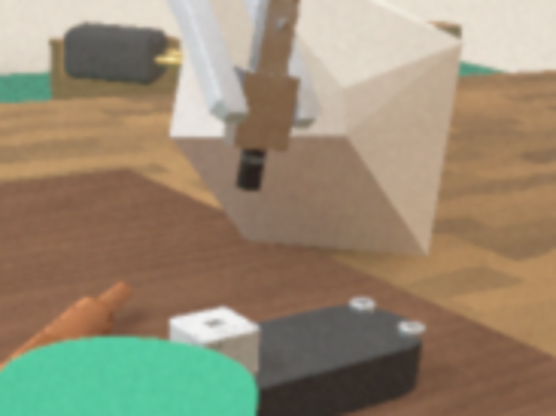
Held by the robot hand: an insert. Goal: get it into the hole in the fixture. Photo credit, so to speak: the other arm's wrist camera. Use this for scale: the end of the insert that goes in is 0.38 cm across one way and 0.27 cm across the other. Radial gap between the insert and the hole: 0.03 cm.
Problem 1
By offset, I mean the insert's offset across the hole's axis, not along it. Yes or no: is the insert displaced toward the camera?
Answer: Yes

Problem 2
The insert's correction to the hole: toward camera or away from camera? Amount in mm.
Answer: Away from camera, 10.7 mm.

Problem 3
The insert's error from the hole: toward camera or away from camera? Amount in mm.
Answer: Toward camera, 10.7 mm.

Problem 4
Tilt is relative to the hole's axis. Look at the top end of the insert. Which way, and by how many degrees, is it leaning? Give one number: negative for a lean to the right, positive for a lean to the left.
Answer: -7°

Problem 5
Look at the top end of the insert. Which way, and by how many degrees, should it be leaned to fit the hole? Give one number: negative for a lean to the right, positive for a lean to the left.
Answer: +7°

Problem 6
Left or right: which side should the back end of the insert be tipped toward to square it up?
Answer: Left

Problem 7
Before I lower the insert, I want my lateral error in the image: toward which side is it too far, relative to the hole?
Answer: The right.
